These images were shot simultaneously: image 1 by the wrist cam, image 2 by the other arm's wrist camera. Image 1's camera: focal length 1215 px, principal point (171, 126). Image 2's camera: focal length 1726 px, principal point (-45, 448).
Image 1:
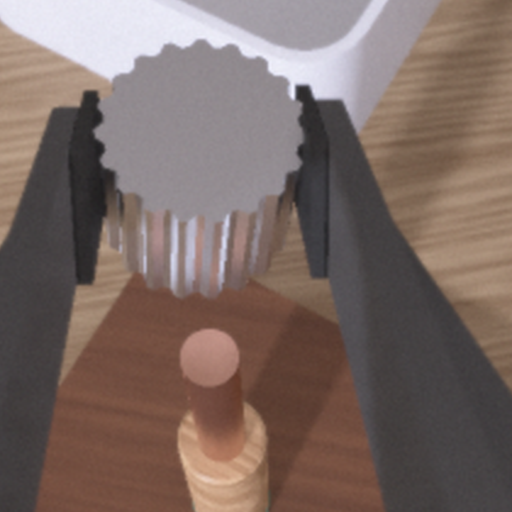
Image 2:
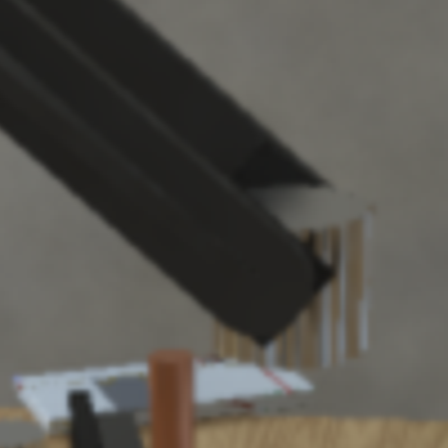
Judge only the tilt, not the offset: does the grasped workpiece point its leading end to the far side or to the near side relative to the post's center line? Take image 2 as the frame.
Far side
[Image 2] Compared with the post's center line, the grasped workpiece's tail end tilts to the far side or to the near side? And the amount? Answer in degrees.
Near side, 4.9°
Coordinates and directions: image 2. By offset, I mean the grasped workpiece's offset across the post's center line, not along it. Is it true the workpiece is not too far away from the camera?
Yes
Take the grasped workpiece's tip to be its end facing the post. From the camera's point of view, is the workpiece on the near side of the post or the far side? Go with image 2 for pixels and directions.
The near side.
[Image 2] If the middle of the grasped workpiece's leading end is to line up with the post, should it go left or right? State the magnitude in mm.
Left, 17.9 mm
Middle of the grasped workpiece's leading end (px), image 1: (196, 211)
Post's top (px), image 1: (209, 357)
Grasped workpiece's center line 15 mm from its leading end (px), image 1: (199, 154)
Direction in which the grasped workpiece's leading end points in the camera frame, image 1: [-0.01, 0.51, 0.86]
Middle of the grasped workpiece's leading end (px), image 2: (289, 342)
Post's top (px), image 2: (171, 355)
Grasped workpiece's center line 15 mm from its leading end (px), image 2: (290, 247)
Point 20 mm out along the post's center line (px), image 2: (169, 229)
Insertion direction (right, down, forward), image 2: [0.06, 0.94, 0.33]
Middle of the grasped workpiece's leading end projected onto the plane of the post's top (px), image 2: (288, 360)
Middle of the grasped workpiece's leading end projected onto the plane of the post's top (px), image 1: (197, 221)
